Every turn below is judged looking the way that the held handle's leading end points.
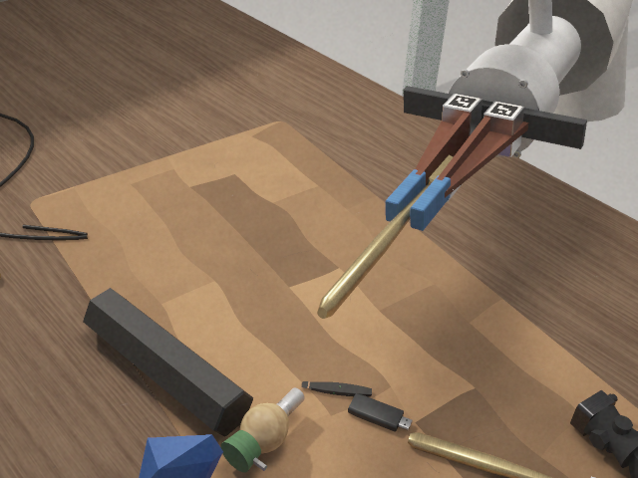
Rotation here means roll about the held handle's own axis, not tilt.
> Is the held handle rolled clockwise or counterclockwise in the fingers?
counterclockwise

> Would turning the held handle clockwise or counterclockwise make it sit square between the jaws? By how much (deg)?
clockwise, 18.4°
